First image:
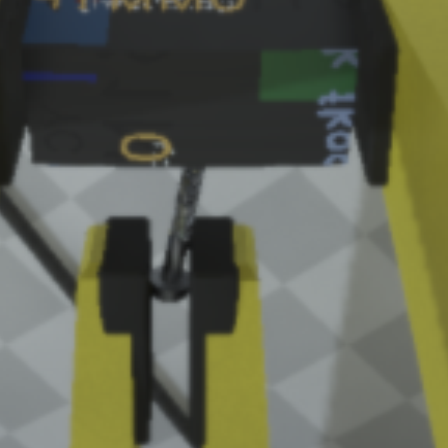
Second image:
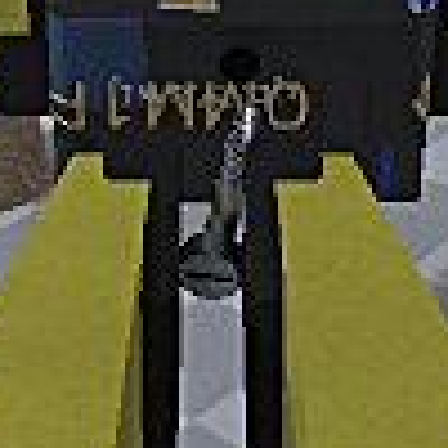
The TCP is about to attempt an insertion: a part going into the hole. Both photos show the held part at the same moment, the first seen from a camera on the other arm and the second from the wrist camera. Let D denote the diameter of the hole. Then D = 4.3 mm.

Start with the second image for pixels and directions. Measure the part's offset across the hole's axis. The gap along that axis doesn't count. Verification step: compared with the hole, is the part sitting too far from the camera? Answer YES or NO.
YES
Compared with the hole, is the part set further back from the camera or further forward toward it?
Further back
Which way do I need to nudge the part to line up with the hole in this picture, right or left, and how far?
Left, 1 mm
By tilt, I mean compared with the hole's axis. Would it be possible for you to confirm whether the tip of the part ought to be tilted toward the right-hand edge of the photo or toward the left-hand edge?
It ought to be tilted toward the left-hand edge.
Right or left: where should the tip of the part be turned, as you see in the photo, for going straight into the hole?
left
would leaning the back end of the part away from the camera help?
yes
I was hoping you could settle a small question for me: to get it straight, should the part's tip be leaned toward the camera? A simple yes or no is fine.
Yes
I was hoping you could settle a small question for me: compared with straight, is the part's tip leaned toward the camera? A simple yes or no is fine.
No
